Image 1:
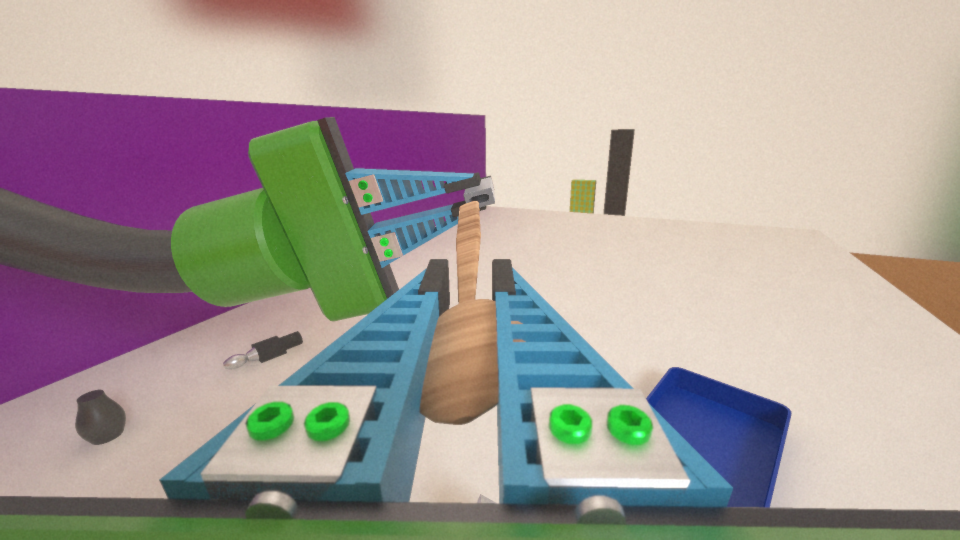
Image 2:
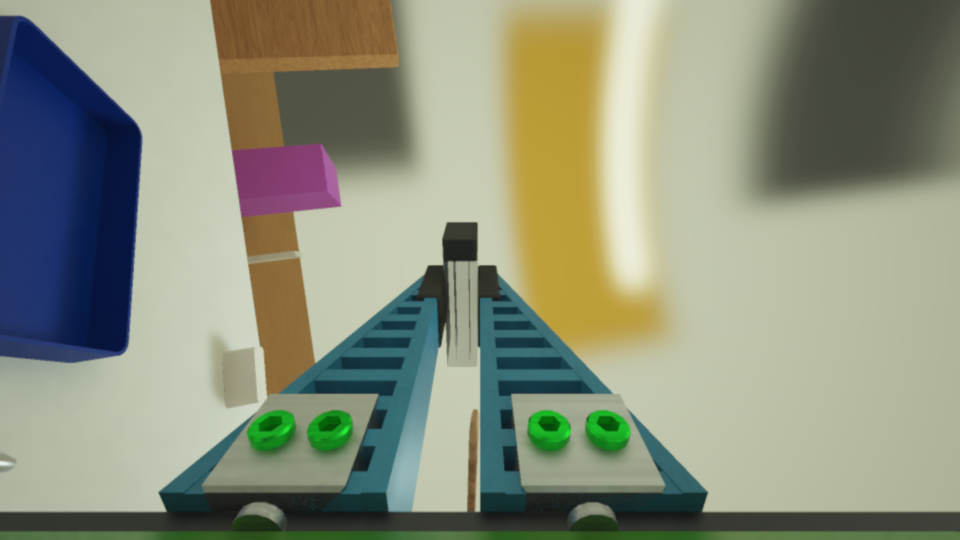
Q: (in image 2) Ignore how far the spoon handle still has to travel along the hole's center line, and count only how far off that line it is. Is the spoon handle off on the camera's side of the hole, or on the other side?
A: the camera's side
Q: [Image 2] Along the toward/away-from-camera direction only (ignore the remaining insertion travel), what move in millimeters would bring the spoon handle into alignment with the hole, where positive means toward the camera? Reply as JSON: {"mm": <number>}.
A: {"mm": -4}
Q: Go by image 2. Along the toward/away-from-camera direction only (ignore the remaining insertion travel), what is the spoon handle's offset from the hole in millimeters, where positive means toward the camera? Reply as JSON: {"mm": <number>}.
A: {"mm": 4}
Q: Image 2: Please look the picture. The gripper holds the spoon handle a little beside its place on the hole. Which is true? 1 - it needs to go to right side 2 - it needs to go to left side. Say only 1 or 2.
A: 2
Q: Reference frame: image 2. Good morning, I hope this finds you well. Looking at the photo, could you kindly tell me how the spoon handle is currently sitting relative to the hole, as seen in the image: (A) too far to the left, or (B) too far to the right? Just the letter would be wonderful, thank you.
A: B
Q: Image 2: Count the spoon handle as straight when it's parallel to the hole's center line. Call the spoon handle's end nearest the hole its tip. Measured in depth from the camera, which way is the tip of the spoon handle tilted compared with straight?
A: Toward the camera
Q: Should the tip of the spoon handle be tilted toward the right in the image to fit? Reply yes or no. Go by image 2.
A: no
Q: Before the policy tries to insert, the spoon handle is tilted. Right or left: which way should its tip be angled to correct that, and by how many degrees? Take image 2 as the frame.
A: Left, 1.7 degrees
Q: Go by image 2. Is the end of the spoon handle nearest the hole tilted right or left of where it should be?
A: right
